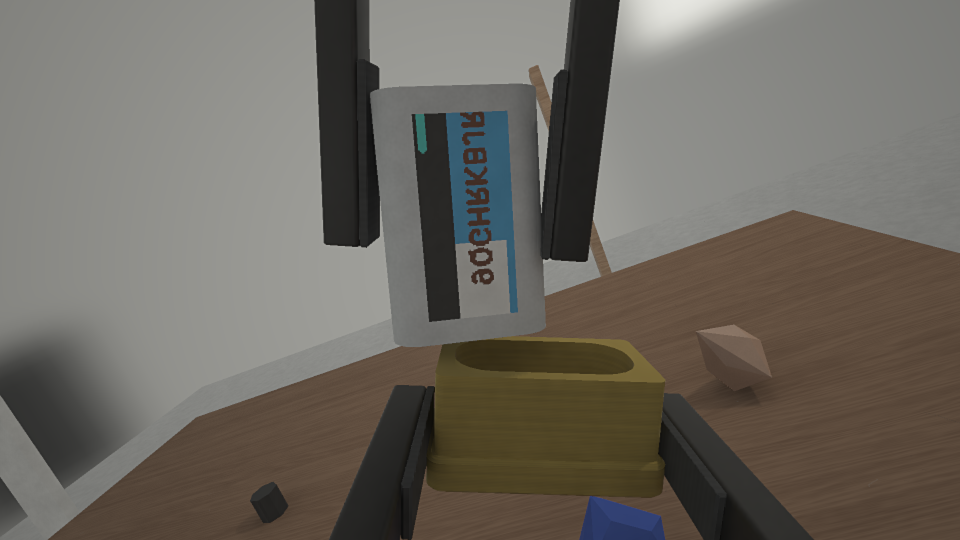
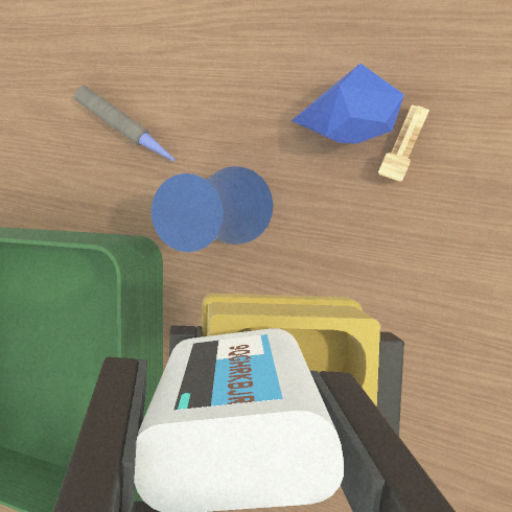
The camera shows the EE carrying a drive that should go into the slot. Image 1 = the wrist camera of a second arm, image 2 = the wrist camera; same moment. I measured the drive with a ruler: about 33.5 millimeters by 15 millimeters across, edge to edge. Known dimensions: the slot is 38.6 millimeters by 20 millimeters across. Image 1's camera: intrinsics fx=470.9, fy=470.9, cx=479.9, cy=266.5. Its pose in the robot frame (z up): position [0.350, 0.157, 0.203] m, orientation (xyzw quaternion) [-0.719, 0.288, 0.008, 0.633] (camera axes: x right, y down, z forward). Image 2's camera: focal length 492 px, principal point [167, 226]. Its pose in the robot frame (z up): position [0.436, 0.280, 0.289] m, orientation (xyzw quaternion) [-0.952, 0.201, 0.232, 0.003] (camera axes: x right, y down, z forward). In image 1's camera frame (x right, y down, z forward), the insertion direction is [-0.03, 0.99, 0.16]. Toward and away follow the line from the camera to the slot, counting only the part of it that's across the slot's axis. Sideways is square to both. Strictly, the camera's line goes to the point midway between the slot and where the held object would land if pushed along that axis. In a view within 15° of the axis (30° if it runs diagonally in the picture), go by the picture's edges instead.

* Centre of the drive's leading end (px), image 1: [470, 330]
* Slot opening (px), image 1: [542, 355]
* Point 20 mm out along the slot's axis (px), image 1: [547, 265]
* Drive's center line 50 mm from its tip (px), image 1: [453, 95]
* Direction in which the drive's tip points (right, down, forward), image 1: [0.06, 0.98, 0.16]
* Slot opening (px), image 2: [293, 365]
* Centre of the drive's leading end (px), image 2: [234, 361]
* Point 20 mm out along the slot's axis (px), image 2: [311, 394]
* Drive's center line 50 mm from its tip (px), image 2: [234, 461]
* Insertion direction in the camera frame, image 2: [0.04, -0.05, 1.00]
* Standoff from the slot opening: 4.6 mm
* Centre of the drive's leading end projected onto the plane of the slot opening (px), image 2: [233, 356]
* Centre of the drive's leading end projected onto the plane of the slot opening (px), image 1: [469, 350]

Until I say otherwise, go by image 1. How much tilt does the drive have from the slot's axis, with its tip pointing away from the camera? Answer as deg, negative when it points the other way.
+1

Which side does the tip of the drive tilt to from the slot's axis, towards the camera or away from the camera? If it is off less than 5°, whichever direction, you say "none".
none

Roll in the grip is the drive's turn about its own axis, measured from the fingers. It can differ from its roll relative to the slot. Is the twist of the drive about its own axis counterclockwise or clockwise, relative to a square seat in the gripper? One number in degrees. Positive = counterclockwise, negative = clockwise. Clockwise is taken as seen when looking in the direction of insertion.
+13

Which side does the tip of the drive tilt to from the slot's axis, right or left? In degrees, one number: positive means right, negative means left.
+5

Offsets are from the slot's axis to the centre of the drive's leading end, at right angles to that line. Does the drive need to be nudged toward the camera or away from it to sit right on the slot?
Toward it

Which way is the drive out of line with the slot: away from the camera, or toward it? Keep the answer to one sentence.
It is out of line away from the camera.

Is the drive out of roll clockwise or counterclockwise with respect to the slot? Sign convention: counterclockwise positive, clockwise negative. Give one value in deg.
+10

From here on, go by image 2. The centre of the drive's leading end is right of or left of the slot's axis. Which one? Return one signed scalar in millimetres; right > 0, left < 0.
-13.6

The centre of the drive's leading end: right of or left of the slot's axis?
Left
